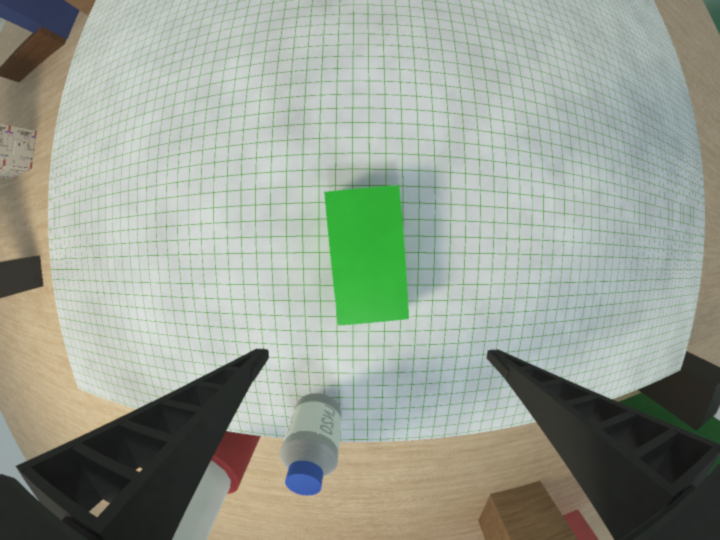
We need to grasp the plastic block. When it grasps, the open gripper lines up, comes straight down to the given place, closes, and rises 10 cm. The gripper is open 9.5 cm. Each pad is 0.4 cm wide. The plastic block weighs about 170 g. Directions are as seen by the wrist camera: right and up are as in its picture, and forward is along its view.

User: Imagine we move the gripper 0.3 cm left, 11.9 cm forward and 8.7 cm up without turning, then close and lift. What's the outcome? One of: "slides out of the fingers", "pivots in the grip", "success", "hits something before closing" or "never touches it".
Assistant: success

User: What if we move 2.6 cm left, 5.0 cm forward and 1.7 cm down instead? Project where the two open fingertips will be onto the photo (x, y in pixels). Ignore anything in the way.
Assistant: (255, 355) and (410, 361)

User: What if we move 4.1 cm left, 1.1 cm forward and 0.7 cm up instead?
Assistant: (199, 326) and (394, 336)
